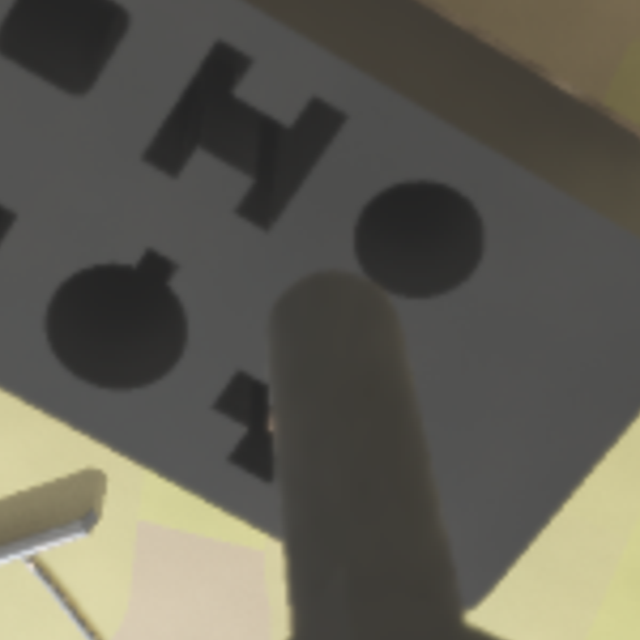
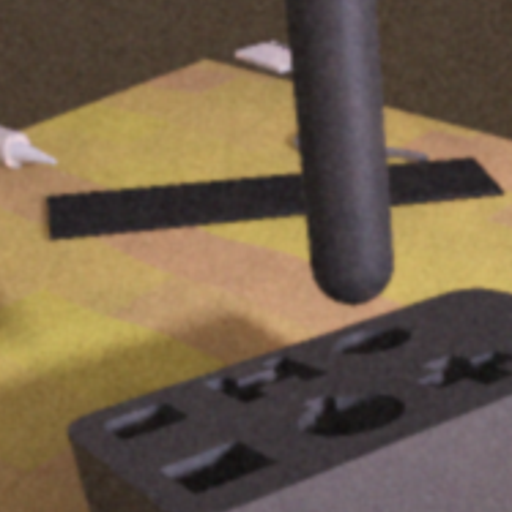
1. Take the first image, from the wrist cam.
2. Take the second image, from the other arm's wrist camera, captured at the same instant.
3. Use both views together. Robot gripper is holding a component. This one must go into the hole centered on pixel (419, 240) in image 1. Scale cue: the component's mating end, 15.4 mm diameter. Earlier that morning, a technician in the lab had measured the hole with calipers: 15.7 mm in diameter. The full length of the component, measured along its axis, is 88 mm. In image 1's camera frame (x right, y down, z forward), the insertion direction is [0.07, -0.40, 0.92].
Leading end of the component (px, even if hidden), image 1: [328, 304]
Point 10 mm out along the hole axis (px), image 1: [422, 278]
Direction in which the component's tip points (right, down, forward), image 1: [-0.02, -0.44, 0.90]
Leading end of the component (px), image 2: [355, 304]
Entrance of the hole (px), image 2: [372, 340]
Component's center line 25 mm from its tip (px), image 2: [344, 166]
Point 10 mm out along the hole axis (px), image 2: [364, 292]
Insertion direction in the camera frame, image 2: [0.17, 0.92, 0.35]
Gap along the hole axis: 10.9 mm
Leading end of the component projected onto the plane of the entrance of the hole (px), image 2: [364, 359]
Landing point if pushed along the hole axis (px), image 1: [329, 262]

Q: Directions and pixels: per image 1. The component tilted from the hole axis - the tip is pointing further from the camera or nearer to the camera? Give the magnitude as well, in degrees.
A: Nearer, 3°

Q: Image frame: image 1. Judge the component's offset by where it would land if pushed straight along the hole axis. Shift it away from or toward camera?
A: Toward

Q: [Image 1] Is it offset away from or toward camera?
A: Away
